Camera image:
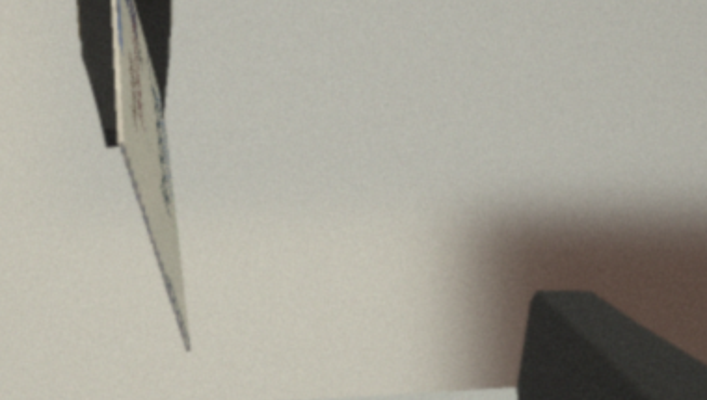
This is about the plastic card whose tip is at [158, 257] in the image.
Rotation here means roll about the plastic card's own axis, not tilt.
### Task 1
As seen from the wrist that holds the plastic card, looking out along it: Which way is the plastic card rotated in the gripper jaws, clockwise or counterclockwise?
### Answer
clockwise
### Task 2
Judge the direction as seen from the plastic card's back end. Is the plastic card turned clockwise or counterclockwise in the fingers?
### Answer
clockwise
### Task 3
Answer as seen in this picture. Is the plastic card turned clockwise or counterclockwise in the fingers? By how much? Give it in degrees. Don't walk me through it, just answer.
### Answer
counterclockwise, 14°
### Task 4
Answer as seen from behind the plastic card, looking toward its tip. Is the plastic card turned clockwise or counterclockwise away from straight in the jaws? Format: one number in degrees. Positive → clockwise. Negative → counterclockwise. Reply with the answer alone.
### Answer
14
